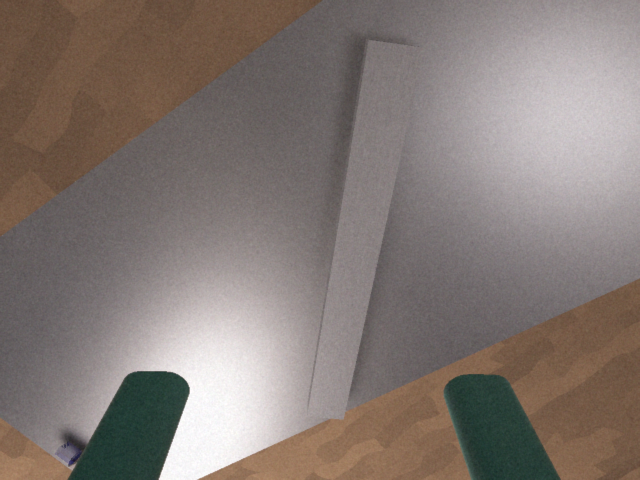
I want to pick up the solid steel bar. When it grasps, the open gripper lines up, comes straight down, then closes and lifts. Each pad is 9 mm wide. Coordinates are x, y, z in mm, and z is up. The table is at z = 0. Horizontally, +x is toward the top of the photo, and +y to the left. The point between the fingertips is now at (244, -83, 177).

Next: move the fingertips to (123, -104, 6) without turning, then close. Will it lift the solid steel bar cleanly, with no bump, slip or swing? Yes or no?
No

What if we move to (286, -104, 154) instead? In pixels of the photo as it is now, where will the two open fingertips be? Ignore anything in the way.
(293, 155) and (535, 157)

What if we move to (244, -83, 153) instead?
(217, 312) and (417, 314)
